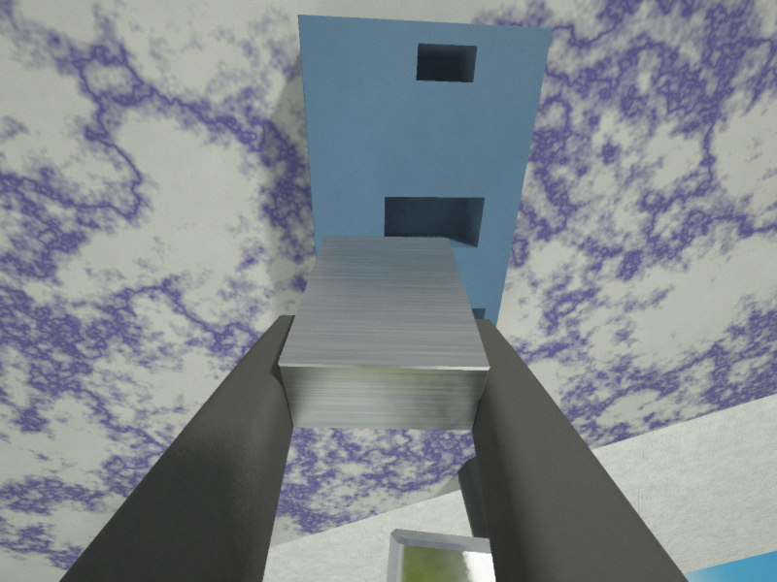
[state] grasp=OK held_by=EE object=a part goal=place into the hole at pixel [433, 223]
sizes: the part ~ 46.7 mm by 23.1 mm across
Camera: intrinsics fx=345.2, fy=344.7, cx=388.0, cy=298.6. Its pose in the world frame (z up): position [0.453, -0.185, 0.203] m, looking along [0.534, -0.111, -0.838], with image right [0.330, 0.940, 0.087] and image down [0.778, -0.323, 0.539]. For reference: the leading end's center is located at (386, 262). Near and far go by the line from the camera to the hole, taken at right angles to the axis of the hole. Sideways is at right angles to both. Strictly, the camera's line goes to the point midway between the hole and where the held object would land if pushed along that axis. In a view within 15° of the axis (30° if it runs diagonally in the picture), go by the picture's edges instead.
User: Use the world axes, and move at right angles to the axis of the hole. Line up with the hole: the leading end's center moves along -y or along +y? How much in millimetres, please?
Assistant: +y, 27.1 mm
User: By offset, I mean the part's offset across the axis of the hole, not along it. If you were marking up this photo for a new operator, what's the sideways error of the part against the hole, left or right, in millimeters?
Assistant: Left, 26.3 mm
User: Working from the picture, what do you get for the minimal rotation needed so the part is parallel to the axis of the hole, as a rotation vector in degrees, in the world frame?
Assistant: [-8, -6, -1]
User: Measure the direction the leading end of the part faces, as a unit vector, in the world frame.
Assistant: [-0.01, 0.10, -0.99]
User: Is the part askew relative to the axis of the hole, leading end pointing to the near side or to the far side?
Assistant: Near side
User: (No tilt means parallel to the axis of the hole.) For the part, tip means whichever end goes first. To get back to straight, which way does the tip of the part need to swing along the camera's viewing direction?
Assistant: Away from the camera
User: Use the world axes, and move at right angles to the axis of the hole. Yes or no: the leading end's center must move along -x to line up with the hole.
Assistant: No
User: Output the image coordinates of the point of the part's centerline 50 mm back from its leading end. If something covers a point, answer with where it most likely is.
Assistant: (384, 350)
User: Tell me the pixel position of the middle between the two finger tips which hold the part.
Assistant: (384, 333)
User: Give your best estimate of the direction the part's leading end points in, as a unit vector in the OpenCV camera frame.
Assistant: [0.01, -0.58, 0.82]
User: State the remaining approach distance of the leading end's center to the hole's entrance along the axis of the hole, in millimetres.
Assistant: 39.7 mm
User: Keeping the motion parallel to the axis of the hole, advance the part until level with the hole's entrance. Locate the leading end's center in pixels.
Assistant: (379, 235)
